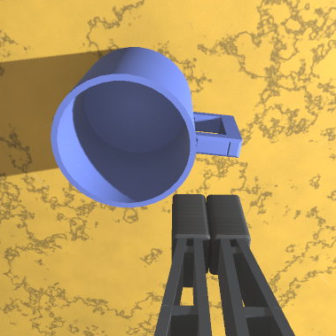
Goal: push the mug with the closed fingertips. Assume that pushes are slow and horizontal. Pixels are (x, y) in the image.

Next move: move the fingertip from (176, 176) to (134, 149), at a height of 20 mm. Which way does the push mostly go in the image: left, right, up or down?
left

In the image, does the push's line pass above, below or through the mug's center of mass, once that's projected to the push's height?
Below it

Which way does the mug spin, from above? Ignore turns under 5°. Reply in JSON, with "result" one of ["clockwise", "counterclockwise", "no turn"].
{"result": "clockwise"}
